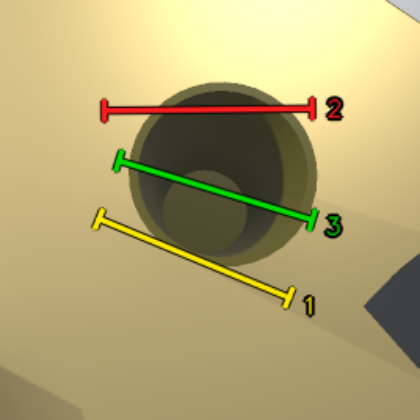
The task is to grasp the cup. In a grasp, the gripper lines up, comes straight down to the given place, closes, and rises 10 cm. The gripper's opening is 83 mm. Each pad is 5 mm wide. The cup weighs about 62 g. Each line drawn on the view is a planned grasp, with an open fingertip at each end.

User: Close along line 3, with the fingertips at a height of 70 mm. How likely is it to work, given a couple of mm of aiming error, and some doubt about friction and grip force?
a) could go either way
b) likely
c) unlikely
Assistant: b
